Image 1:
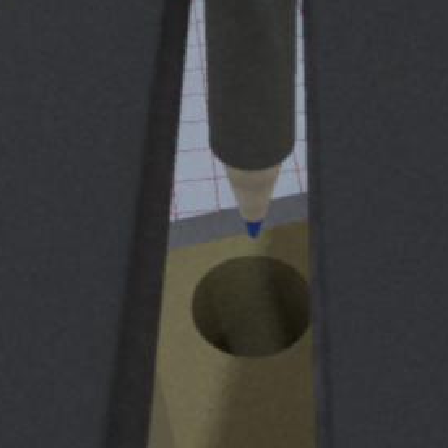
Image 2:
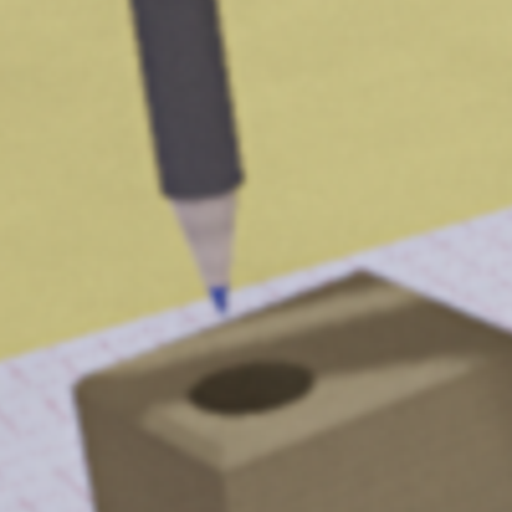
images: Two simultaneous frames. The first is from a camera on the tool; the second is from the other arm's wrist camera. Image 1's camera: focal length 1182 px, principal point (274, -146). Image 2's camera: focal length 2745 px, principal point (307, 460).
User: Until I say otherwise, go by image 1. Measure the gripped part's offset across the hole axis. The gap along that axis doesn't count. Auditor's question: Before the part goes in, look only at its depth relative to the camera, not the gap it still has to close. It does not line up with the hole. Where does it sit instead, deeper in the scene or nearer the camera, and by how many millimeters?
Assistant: Deeper in the scene, 2.0 mm
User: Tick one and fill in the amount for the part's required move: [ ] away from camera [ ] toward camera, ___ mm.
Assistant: Toward camera, 2.0 mm
